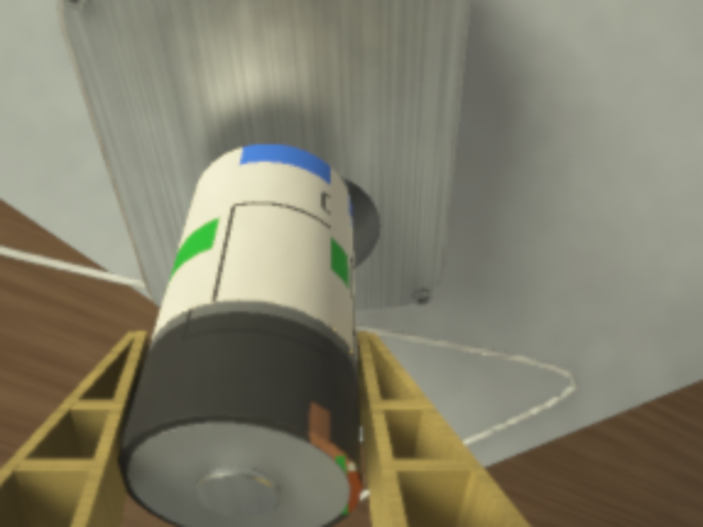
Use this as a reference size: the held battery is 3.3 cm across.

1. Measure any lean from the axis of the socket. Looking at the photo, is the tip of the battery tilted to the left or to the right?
To the right.
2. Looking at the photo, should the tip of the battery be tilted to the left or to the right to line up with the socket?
To the left.
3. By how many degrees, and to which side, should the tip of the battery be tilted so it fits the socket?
3.8° to the left
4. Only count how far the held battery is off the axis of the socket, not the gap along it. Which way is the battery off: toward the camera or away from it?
Toward the camera, 14.0 mm.
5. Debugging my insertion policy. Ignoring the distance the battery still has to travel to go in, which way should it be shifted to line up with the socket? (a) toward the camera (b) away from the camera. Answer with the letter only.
b
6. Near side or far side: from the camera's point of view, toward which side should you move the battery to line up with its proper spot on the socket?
Far side
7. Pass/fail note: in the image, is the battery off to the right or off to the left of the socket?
Off to the left
